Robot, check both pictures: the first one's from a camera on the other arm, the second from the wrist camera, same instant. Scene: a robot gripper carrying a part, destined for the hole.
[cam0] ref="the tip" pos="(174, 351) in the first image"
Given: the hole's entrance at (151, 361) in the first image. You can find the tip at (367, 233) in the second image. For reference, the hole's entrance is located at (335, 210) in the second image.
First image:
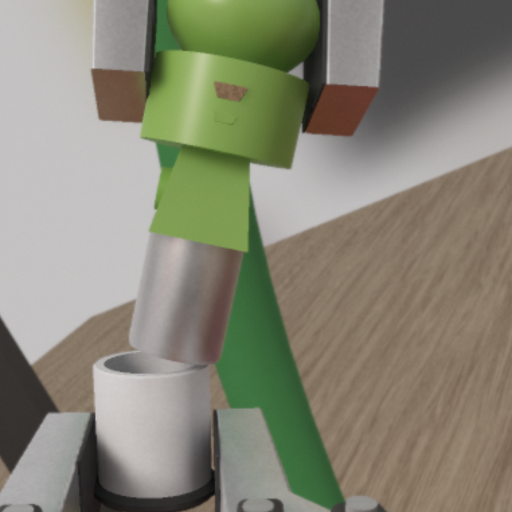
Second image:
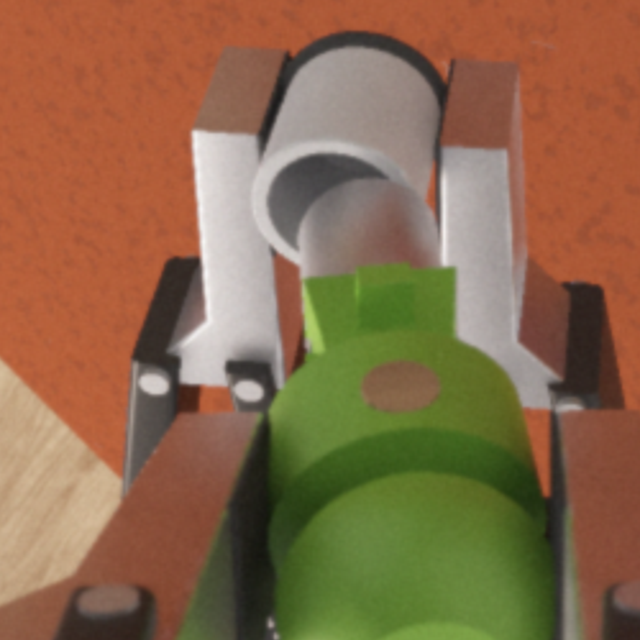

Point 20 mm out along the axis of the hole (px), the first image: (147, 260)
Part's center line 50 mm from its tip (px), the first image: (228, 92)
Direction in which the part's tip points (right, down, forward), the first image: [-0.20, 0.97, 0.14]
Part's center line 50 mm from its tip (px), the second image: (405, 504)
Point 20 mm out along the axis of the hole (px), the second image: (308, 306)
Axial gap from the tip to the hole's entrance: 2.3 mm
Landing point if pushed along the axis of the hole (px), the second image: (370, 222)
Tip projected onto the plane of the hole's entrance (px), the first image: (174, 363)
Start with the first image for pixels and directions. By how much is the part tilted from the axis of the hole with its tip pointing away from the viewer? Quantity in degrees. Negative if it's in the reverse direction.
-1
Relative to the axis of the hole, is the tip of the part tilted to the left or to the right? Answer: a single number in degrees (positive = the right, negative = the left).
-13
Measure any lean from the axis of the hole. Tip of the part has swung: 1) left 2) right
1
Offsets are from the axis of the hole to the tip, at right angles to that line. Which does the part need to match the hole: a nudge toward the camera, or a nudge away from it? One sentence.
It needs a nudge away from the camera.
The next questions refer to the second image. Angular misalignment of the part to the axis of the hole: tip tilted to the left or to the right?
Left
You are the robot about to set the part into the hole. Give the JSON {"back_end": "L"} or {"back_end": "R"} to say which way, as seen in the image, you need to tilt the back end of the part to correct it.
{"back_end": "L"}
